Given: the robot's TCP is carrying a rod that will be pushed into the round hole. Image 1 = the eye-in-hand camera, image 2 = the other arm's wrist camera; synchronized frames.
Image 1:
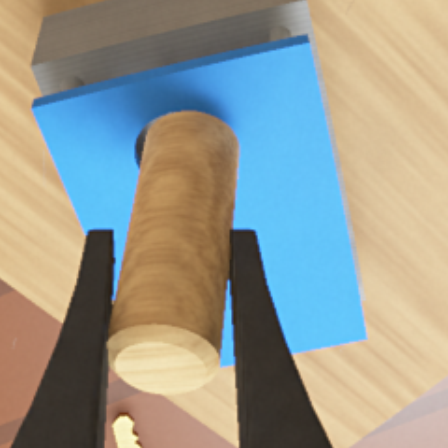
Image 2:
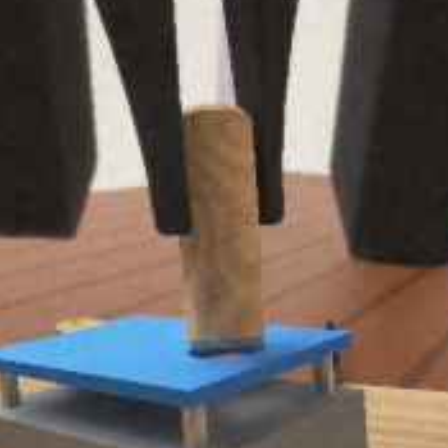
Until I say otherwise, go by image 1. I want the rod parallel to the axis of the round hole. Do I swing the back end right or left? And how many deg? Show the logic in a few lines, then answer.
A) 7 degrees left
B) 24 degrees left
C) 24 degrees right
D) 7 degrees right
Tip at [193, 140]
50 mm back along its center line: [164, 343]
If it were straight, that would be at [199, 317]
The difference has a component of 35.6 px left
At about 6.18 px/mm, that's 35.6 / 6.18 = 5.8 mm
Its back end leans asin(5.8 / 50) = 7° that way, so its tip points right
=> D
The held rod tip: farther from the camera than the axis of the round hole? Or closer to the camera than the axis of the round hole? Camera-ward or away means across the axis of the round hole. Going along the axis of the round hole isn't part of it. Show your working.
Image 1: tip at [193, 140], round hole at [181, 152]
Image 2: tip at [227, 346], round hole at [227, 348]
Let g be the gap along the axis, d the offset away from image 1's camera, and s the offset to the right in image 1
s ≈ 2.4 mm
In image 1 it looks -2.2 mm out along the axis: 0.57 g + 0.82 d - 0.01 s = -2.2
In image 2 it looks 0.5 mm out along the axis: 0.98 g + 0.18 d - 0.11 s = 0.5
Solving: g = 1.5 mm, d = -3.7 mm
=> Closer
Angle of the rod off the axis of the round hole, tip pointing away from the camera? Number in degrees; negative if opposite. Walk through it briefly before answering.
If it were straight, the rod would be seen about 34° from end-on
It's seen about 42° from end-on
Its back end leans 42 - 34 = 8° farther from the camera, so its tip points closer to the camera
=> -8
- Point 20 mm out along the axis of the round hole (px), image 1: [182, 212]
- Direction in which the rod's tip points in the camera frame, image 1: [0.11, -0.76, 0.64]
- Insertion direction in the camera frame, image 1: [0.00, -0.67, 0.75]
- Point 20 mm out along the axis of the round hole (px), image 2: [219, 266]
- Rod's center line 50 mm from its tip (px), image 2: [212, 134]
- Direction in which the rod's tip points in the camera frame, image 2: [0.07, 1.00, -0.01]
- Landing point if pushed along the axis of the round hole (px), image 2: [227, 352]
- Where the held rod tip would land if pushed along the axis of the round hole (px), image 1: [193, 136]
